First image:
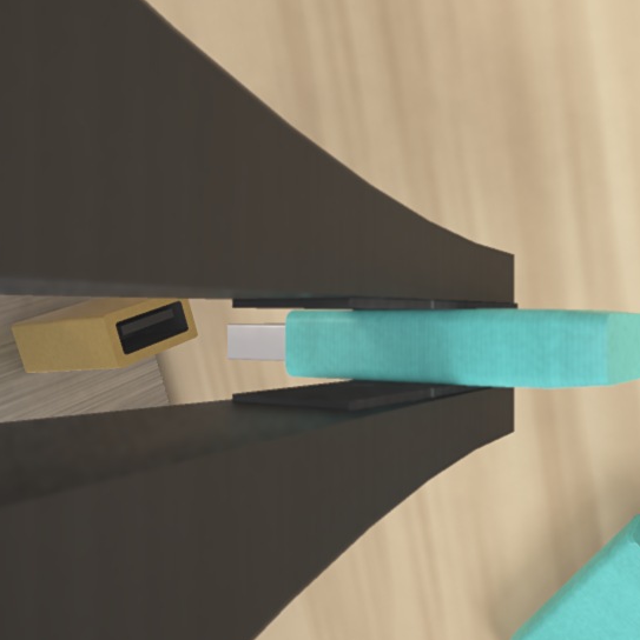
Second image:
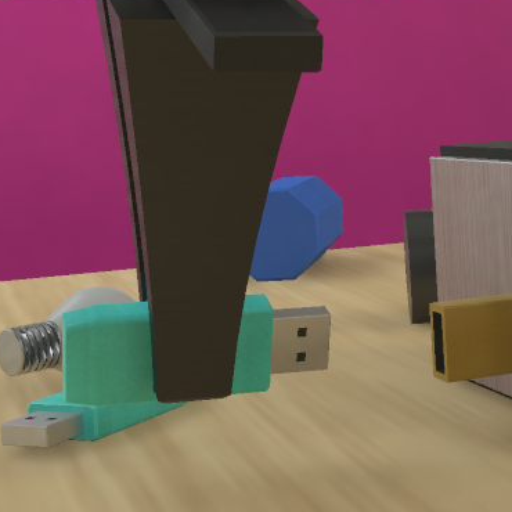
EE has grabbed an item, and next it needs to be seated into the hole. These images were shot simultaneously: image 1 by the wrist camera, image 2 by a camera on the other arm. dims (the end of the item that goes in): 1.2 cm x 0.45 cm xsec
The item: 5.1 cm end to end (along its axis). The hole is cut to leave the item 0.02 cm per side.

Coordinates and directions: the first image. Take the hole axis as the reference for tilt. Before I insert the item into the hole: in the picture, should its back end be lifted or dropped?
Lifted
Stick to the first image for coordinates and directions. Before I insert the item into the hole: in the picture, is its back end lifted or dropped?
Dropped
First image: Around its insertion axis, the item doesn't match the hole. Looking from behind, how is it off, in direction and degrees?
Clockwise by 16.3°
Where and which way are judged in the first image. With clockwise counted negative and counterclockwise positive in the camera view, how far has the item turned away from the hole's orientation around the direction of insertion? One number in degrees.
-16.3°
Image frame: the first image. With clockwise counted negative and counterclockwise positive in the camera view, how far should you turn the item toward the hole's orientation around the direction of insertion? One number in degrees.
+16.3°
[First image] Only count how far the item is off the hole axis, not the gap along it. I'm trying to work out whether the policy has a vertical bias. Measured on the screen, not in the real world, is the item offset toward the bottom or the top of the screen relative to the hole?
Bottom
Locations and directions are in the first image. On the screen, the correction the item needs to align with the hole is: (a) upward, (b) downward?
(a) upward
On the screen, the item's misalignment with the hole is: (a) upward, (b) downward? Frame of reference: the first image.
(b) downward
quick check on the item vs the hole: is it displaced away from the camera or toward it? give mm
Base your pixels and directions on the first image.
toward the camera, 2.8 mm
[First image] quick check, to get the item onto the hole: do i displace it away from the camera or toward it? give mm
away from the camera, 2.8 mm
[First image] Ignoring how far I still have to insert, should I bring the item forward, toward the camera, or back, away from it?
I should bring it back.
